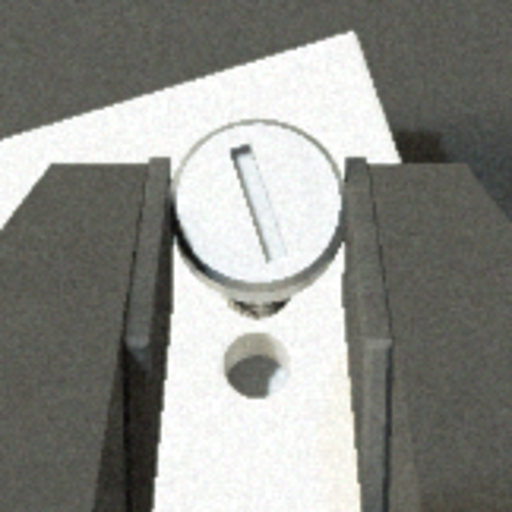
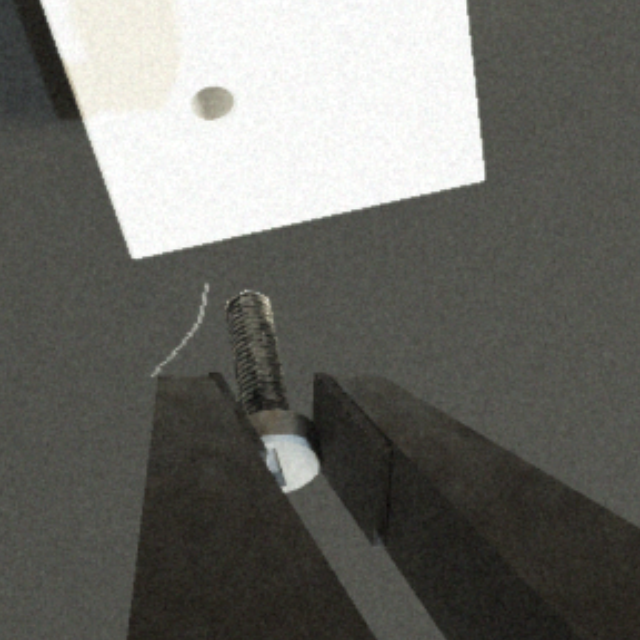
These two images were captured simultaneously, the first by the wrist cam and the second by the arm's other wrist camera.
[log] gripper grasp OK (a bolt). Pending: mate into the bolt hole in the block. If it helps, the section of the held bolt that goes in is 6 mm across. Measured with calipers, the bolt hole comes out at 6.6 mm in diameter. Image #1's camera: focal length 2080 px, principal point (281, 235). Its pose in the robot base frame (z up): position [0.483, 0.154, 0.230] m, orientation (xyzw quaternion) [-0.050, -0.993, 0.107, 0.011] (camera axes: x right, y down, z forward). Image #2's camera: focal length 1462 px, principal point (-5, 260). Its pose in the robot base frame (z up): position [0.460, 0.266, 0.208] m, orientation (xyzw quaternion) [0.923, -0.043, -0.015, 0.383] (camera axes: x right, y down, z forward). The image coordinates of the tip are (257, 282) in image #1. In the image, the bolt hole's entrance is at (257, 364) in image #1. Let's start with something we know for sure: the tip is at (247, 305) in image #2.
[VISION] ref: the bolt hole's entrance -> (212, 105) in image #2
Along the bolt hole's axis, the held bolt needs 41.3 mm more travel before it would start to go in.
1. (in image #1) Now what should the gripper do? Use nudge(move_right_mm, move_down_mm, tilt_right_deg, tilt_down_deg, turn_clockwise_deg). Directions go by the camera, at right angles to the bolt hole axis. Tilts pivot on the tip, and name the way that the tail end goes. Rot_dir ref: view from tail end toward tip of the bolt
nudge(0.0, -0.2, 0, 0, 0)
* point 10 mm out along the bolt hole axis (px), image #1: (257, 347)
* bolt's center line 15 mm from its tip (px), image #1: (257, 240)
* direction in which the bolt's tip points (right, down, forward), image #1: [-0.01, 0.22, 0.98]
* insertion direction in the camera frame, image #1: [-0.01, 0.21, 0.98]
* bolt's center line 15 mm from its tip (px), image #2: (262, 394)
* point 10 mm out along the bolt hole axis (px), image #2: (219, 149)
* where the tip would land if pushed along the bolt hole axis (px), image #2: (212, 104)
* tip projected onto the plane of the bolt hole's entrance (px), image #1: (257, 366)
